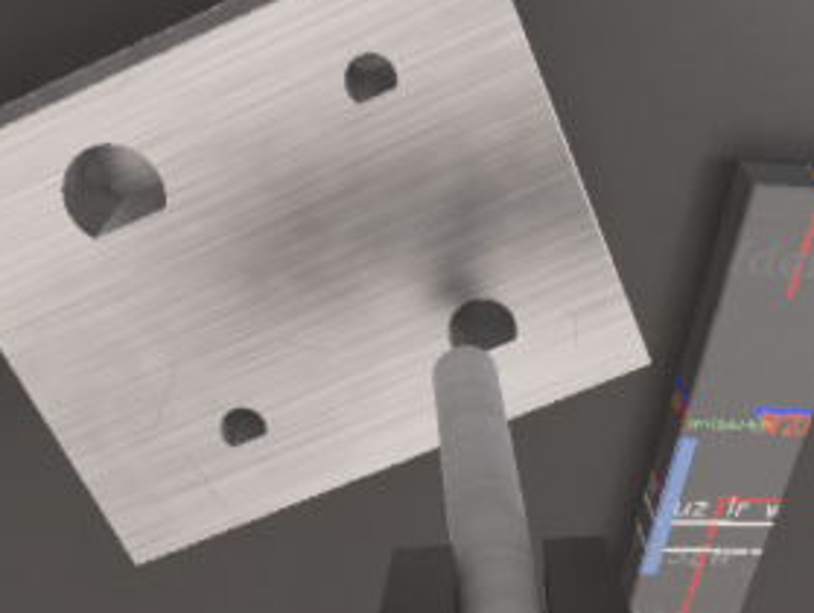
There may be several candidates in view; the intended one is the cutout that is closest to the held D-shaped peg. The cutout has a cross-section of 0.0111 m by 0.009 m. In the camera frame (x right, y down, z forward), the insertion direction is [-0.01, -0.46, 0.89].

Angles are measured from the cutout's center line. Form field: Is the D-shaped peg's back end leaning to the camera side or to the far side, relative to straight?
The back end leans 7° to the far side.
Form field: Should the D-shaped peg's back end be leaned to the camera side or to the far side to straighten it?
The back end should be leaned 7° to the camera side.
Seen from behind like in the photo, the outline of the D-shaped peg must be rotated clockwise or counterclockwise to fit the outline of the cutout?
counterclockwise
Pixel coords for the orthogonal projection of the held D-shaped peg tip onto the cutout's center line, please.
(487, 371)
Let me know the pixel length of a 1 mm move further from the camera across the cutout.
5.9
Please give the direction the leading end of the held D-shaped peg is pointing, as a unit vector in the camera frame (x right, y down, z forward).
[-0.06, -0.56, 0.82]
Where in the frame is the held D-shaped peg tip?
(465, 375)
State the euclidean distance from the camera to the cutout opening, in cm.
21.1 cm
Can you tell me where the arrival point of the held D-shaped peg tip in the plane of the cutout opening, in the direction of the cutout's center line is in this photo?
(461, 335)
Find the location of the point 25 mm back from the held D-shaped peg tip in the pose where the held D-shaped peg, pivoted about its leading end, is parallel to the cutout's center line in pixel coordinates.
(471, 450)
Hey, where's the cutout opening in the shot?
(482, 331)
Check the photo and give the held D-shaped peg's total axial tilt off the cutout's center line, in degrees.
8
